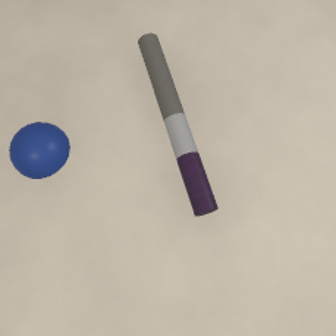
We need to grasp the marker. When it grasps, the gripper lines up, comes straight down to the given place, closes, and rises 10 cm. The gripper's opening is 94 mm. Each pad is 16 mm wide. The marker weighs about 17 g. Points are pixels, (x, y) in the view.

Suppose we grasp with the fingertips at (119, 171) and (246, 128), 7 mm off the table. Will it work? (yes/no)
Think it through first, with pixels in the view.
Way in: clear.
The fingers overlap it by 9 mm from their tips.
Width at the pads: 16 mm
Once gripped, the pads press on it head-on.
Weight: about 17 g
Center of mass: (174, 119), 25 mm horizontally from the middle of where it's gripped
The pads can hold that.
Answer: yes
